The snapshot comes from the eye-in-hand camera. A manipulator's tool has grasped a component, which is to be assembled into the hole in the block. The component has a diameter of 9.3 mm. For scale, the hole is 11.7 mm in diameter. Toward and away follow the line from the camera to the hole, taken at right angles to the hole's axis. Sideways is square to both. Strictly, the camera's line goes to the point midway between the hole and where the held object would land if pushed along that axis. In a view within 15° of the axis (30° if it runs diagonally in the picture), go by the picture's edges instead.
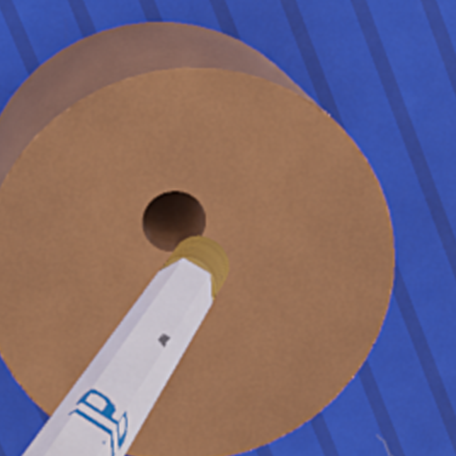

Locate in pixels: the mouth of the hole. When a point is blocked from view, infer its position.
(174, 221)
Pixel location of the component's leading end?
(202, 261)
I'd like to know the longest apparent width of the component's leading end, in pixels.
45 px
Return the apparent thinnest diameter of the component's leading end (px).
41 px
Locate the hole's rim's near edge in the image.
(161, 193)
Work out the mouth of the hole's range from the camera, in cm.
23.8 cm
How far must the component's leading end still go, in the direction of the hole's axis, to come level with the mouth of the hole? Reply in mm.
21.4 mm
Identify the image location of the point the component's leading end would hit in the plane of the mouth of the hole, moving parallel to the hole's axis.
(181, 217)
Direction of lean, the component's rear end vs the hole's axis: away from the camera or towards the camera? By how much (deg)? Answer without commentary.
towards, 12 degrees
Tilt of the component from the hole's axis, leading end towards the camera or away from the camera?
away
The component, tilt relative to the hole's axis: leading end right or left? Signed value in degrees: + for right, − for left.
18
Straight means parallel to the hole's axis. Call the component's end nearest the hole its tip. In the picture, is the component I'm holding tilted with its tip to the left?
No
